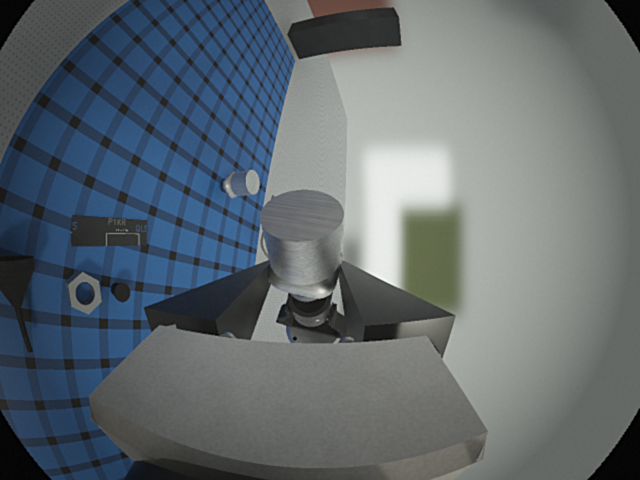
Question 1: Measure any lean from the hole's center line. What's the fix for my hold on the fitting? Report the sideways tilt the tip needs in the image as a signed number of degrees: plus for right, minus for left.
4°
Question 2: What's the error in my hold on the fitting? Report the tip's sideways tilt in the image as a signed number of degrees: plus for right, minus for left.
-4°
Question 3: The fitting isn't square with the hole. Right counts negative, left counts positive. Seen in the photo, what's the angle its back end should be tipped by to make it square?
4°
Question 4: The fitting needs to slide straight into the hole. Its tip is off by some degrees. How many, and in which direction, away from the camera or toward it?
8 degrees, toward the camera.
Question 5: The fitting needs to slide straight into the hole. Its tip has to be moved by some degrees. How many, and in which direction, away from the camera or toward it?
8 degrees, away from the camera.
